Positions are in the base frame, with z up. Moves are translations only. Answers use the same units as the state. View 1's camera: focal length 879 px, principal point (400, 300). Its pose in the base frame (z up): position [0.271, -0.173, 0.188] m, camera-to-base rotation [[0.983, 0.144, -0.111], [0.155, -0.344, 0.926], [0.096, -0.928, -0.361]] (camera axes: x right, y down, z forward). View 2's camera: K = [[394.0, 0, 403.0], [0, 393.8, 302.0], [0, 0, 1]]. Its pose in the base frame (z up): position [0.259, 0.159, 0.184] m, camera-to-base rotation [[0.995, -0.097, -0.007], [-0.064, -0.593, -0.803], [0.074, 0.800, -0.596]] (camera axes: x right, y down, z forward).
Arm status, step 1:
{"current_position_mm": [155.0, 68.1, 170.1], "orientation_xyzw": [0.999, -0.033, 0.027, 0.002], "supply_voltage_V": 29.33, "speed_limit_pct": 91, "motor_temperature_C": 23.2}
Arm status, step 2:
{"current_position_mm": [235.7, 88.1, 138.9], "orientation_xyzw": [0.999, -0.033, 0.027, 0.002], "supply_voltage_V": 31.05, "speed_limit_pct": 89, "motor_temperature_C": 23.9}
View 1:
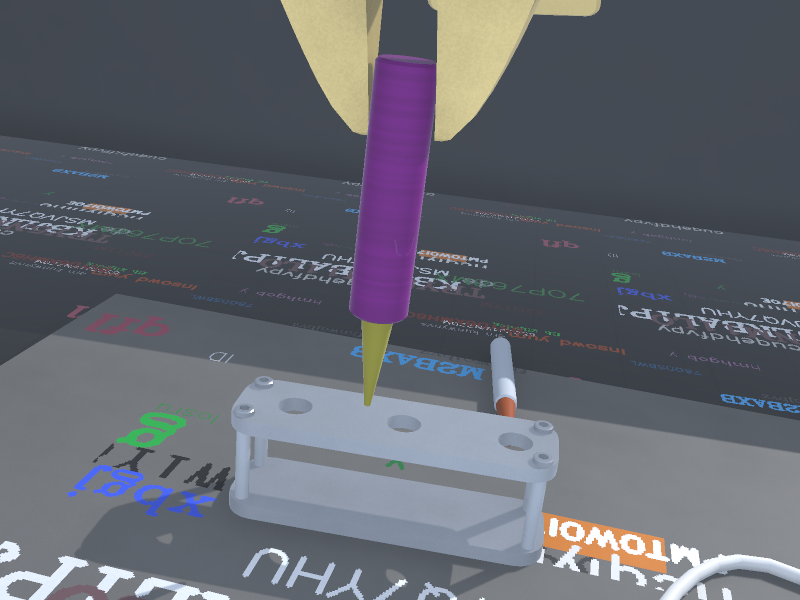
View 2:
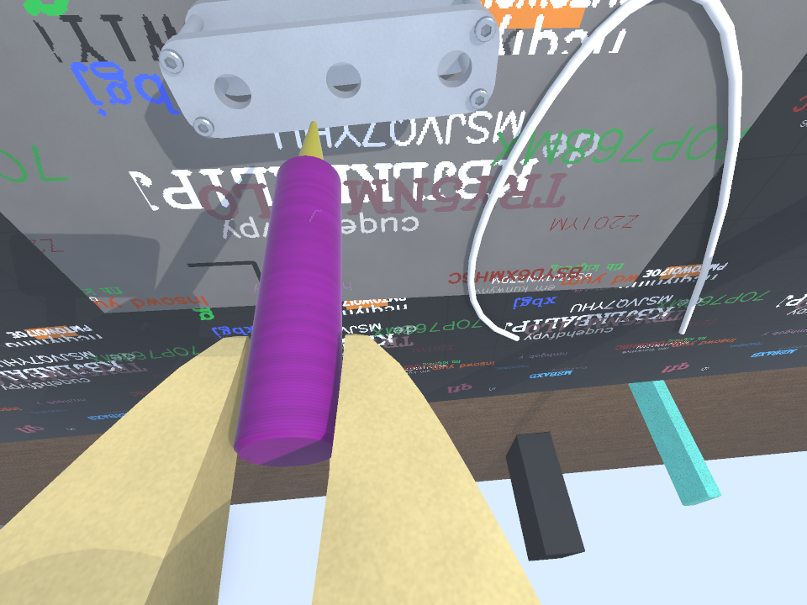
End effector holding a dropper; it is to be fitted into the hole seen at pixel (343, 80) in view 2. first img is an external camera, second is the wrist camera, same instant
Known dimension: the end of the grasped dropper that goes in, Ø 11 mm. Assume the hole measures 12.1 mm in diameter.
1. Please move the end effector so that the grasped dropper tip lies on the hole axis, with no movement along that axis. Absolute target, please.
[247.8, 97.1, 138.9]
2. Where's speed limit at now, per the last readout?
89%
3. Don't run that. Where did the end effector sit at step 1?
[155.0, 68.1, 170.1]
